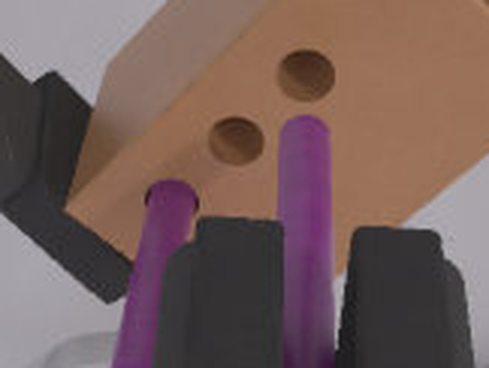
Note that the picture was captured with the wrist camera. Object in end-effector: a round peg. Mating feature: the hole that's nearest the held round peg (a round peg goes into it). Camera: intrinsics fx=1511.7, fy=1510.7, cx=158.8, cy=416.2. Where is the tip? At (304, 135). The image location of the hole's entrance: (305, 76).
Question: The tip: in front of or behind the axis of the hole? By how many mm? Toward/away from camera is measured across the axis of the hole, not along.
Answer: Behind, 1 mm

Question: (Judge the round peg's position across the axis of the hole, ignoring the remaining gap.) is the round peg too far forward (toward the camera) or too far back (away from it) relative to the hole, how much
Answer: too far back, 1 mm

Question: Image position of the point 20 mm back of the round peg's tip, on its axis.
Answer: (304, 246)

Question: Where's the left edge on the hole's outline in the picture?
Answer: (275, 73)

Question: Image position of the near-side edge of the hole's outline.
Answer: (308, 49)

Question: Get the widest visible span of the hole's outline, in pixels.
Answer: 60 px

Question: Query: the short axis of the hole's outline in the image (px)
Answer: 53 px

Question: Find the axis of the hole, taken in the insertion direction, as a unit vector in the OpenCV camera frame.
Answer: [0.13, -0.67, 0.73]

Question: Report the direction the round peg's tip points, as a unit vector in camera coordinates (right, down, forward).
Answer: [0.07, -0.67, 0.74]

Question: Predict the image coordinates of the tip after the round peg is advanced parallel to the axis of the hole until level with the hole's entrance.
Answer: (310, 83)
